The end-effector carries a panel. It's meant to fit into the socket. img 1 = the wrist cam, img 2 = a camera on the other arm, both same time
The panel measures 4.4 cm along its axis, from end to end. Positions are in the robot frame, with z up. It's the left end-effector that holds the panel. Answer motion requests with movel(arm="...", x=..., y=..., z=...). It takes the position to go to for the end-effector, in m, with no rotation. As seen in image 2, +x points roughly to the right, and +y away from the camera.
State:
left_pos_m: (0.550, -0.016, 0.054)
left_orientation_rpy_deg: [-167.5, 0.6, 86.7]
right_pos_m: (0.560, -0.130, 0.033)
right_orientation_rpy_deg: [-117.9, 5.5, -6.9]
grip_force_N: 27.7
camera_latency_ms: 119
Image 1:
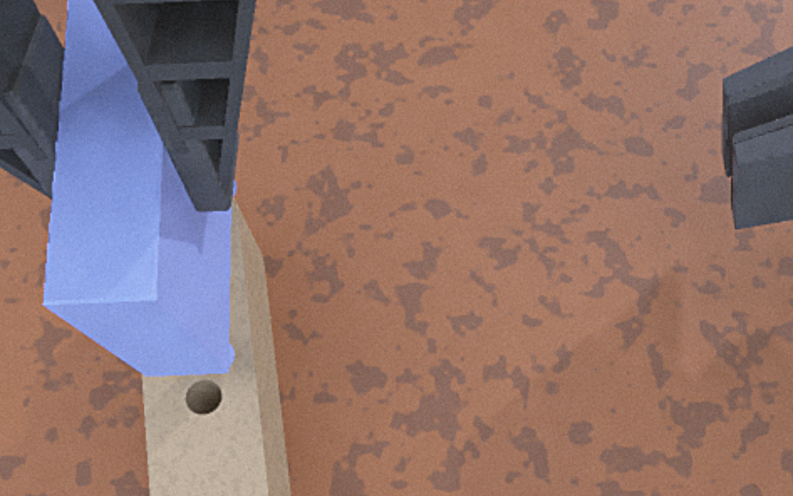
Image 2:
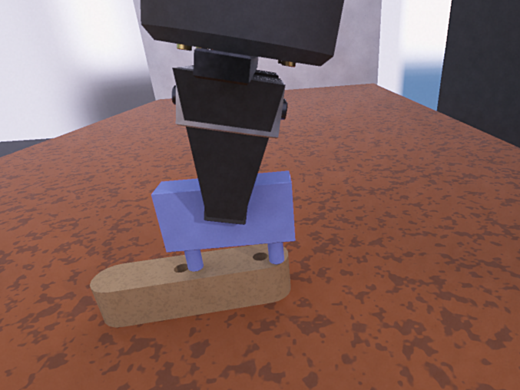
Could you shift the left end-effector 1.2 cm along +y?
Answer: movel(arm="left", x=0.550, y=-0.004, z=0.054)
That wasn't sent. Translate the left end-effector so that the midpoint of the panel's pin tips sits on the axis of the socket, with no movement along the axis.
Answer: movel(arm="left", x=0.542, y=-0.010, z=0.054)
